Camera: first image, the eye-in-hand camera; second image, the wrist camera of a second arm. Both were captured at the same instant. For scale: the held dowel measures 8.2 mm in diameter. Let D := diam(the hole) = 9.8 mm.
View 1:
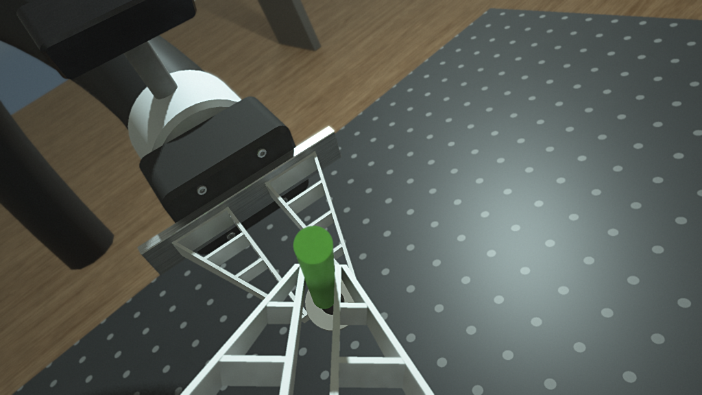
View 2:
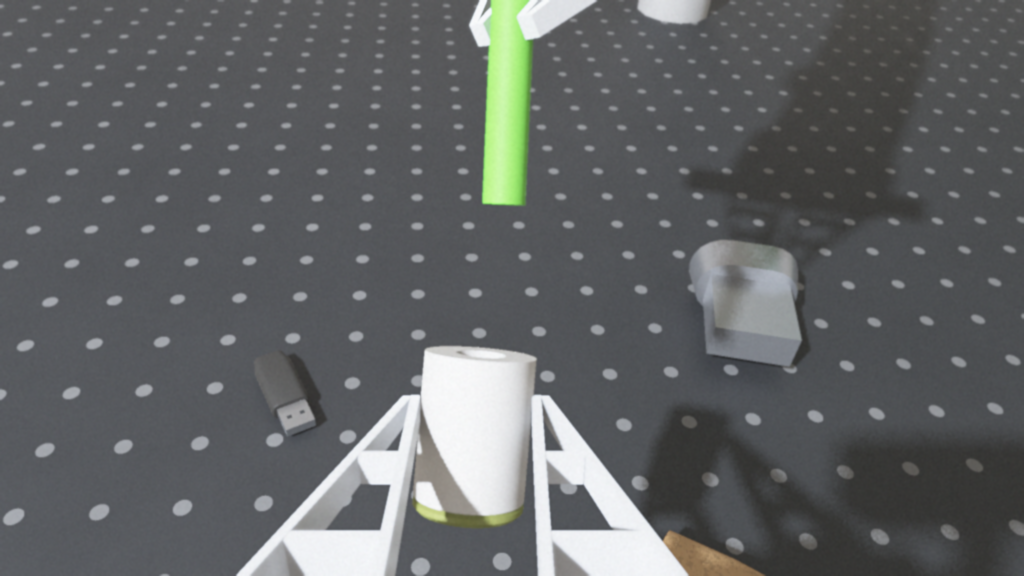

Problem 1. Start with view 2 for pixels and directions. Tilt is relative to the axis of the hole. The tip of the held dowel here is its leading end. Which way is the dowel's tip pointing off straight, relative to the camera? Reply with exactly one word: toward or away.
away
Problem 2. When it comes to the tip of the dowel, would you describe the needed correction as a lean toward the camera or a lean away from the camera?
Toward
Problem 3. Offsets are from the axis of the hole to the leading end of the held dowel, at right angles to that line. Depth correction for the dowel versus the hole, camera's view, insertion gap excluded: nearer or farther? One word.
farther
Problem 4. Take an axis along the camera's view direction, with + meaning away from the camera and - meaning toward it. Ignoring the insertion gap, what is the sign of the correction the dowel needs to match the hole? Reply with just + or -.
+
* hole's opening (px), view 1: (332, 302)
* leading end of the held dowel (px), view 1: (324, 296)
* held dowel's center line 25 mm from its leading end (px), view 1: (321, 283)
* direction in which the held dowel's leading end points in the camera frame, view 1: [-0.01, 0.35, 0.94]
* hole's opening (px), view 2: (480, 354)
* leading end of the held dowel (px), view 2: (504, 204)
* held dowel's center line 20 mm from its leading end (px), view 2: (508, 99)
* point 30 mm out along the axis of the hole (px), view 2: (494, 200)
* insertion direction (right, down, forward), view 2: [-0.09, 1.00, 0.02]
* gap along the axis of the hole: 29.4 mm
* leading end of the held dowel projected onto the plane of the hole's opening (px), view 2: (490, 355)
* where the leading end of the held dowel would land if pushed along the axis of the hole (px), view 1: (326, 302)
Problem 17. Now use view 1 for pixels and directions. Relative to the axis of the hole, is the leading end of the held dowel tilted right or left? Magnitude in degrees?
0 deg
